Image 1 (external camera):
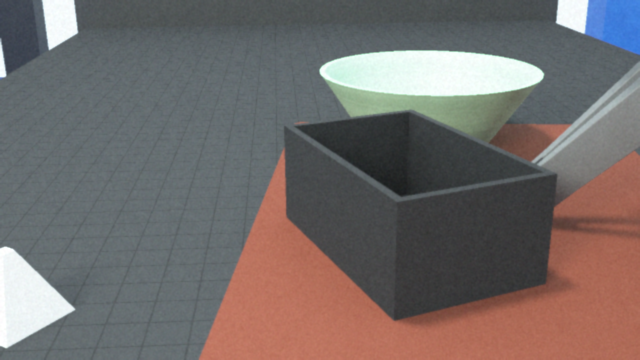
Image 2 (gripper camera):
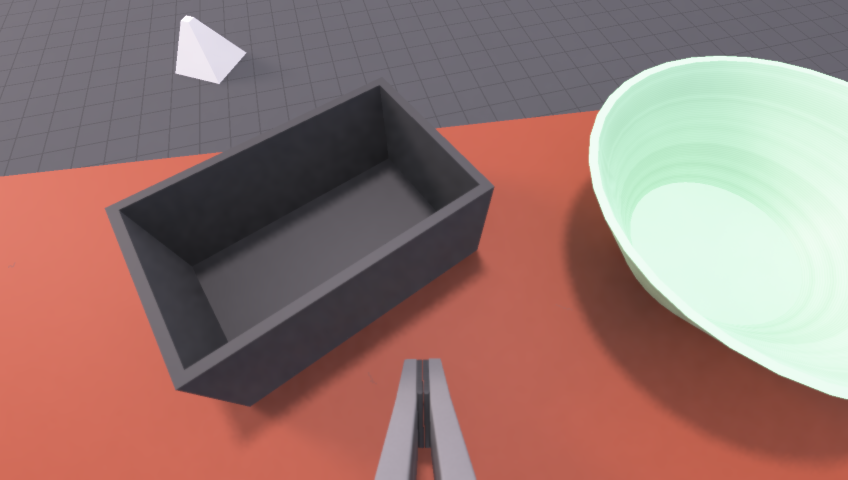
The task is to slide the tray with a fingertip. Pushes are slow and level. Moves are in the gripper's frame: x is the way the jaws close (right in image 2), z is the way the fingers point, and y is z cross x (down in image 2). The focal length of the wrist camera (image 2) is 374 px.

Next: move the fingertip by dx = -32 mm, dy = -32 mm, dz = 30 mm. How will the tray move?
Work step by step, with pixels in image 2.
The push goes from (423, 384) to (349, 282).
In image 2, it goes mostly up.
The center of mass is at (323, 238). Projected to the push's height, it's at (326, 244).
The push's line passes through the center of mass.
Pushing up, through the center of mass, slides it with almost no turn.
Answer: It slides along with almost no turn.
